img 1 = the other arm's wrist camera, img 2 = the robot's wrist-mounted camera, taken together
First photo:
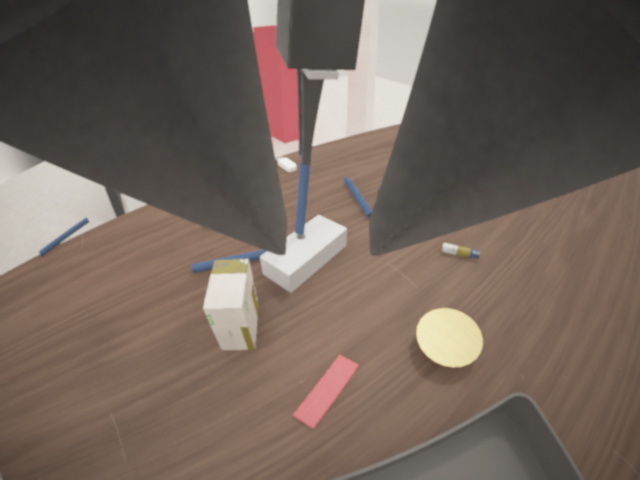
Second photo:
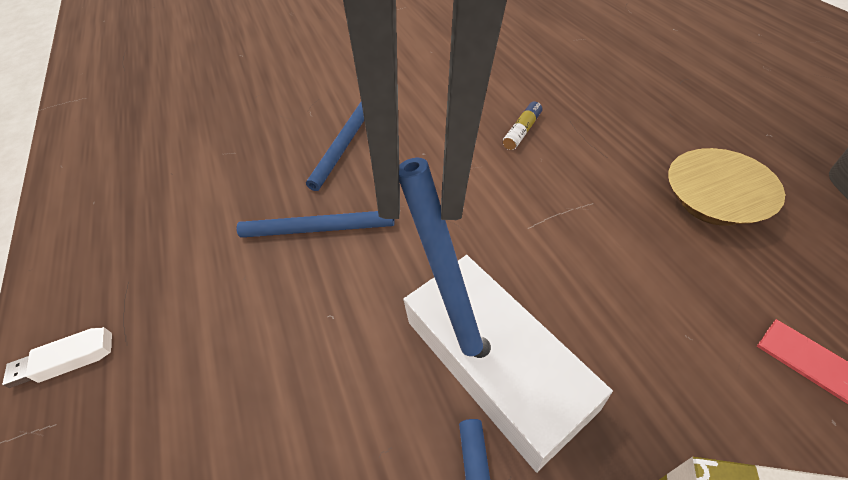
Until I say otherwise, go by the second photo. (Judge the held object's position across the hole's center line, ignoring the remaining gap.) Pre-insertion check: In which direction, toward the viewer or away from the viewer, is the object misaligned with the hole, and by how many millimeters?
Toward the viewer, 1.3 mm

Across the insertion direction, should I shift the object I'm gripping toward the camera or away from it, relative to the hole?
I should shift it away from the camera.

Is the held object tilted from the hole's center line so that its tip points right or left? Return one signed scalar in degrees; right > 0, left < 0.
10

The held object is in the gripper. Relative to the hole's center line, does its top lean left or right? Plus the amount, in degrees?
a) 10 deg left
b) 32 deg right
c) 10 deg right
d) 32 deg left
a

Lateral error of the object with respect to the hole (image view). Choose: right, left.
Left

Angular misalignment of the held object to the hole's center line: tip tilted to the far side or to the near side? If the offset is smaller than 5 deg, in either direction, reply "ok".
near side
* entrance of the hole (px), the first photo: [301, 236]
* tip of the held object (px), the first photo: [299, 232]
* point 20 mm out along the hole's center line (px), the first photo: [300, 220]
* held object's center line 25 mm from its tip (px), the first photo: [301, 210]
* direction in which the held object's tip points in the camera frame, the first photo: [-0.10, 0.87, 0.48]
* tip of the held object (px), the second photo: [471, 346]
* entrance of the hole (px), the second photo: [479, 346]
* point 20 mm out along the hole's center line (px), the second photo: [479, 324]
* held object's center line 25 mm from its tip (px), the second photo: [459, 310]
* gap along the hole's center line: 0.31 cm
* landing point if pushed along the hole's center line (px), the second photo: [471, 349]
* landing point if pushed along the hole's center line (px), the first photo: [299, 234]

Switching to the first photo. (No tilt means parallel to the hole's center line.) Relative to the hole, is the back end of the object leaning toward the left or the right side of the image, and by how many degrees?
Toward the right side, 7 degrees

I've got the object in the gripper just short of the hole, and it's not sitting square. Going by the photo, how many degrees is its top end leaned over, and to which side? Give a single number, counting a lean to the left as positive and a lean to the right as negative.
-7°

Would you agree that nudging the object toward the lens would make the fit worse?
No

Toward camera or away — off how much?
3.0 mm away from the camera.
